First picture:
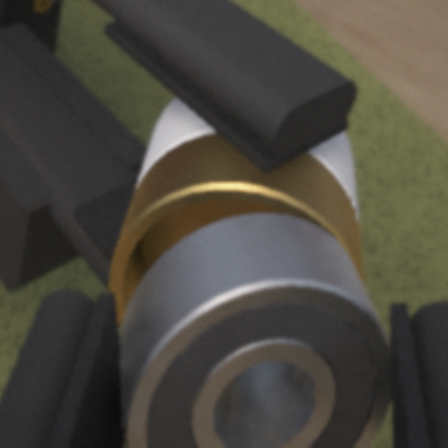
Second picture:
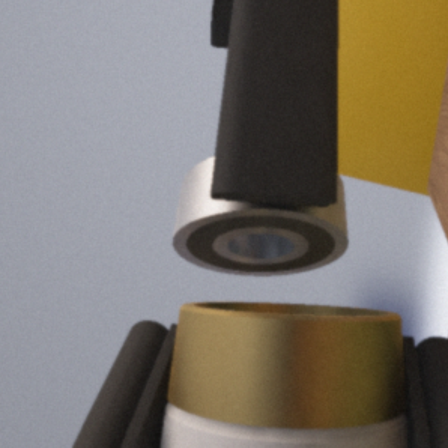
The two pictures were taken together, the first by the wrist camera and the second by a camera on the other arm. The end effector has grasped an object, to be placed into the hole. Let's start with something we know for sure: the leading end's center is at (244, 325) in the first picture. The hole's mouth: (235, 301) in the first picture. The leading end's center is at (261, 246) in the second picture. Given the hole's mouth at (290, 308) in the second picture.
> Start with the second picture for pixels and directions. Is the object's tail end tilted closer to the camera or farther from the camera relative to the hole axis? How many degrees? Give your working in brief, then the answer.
If it were straight, the object would be seen about 93° from end-on
It's seen about 110° from end-on
Its tail end leans 110 - 93 = 17° farther from the camera, so its leading end points closer to the camera
So: Farther, 17 degrees
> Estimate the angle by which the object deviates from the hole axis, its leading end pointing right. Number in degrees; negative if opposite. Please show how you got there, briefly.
Leading end at (261, 246)
10 mm back along its center line: (264, 180)
If it were straight, that would be at (266, 174)
The difference has a component of 2.6 px left
At about 6.41 px/mm, that's 2.6 / 6.41 = 0.4 mm
Its tail end leans asin(0.4 / 10) = 2° that way, so its leading end points right
So: 2
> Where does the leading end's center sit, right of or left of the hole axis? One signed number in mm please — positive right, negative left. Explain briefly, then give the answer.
Leading end at (261, 246), hole at (290, 308)
Gap along the axis ≈ 7.3 mm
Pushed straight in, it lands at (256, 306)
Its miss has a component of 34.1 px left
Scale that way ≈ 7.37 px/mm
Offset = 34.1 / 7.37 = 4.6 mm
So: -4.6
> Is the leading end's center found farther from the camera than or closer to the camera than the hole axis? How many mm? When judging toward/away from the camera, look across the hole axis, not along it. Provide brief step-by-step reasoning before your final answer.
The second picture: leading end at (261, 246), hole at (290, 308)
The first picture: leading end at (244, 325), hole at (235, 301)
Let g be the gap along the axis, d the offset away from the second picture's camera, and s the offset to the right in the second picture
s ≈ -4.6 mm
In the second picture it looks 7.3 mm out along the axis: 1.0 g + 0.05 d = 7.3
In the first picture it looks 1.2 mm across the axis (right is positive): 1.0 d + 0.03 s = 1.2
Solving: g = 7.2 mm, d = 1.3 mm
So: Farther, 1.3 mm
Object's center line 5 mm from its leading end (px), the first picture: (256, 371)
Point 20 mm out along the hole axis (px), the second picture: (297, 155)
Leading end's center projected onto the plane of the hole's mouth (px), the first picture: (249, 267)
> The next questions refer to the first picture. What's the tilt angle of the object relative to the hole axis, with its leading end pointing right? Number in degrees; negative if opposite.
-17
